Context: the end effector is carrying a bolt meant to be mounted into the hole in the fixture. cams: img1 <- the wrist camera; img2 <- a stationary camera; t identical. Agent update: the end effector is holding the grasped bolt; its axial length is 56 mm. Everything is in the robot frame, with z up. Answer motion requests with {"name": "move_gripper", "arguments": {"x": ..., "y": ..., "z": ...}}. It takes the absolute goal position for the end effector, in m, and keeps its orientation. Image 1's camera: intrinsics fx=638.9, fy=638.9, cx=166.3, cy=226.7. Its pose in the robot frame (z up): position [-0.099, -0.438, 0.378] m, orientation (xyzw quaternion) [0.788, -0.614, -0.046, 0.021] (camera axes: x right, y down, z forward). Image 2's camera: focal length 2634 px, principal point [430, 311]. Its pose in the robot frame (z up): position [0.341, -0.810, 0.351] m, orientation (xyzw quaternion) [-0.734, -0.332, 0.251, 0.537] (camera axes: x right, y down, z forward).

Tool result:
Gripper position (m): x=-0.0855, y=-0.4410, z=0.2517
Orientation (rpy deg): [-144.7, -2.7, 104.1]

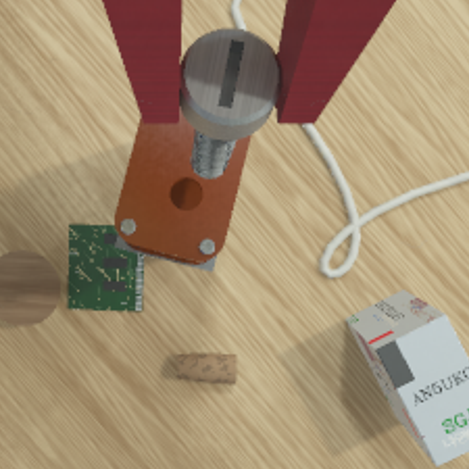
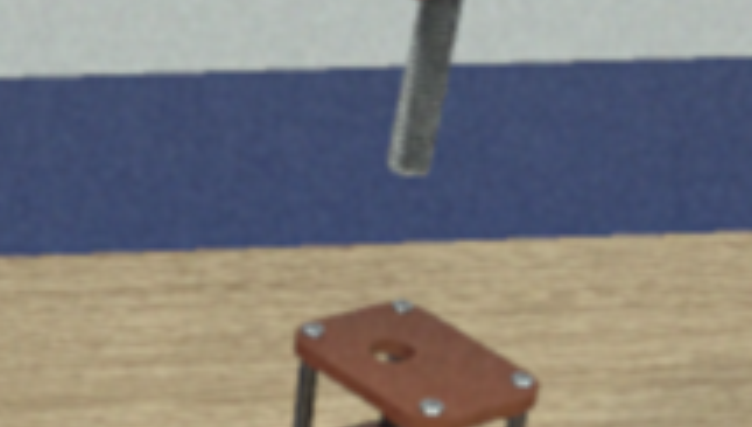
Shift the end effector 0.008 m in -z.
{"name": "move_gripper", "arguments": {"x": -0.0855, "y": -0.4410, "z": 0.2437}}
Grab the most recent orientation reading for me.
[-144.7, -2.7, 104.1]
